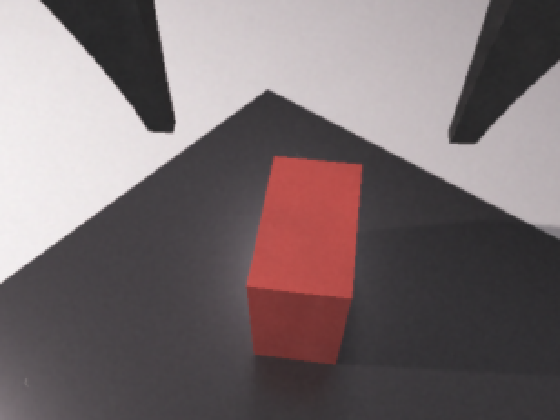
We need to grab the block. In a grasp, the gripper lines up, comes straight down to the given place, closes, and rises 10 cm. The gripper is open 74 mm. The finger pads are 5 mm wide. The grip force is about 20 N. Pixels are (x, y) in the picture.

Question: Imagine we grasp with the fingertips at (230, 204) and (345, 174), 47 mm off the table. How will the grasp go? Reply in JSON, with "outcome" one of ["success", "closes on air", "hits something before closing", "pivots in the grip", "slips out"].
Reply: {"outcome": "slips out"}
